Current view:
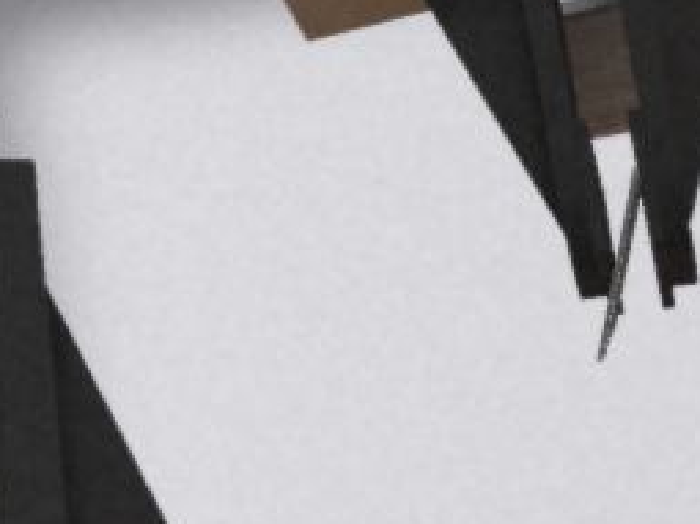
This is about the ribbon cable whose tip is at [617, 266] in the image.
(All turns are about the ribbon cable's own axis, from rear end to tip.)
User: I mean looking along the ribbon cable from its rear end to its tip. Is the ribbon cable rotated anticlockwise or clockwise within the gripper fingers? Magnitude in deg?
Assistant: anticlockwise, 18.7°
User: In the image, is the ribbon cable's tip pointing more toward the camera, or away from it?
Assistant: toward
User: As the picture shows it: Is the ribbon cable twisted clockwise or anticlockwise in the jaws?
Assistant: clockwise
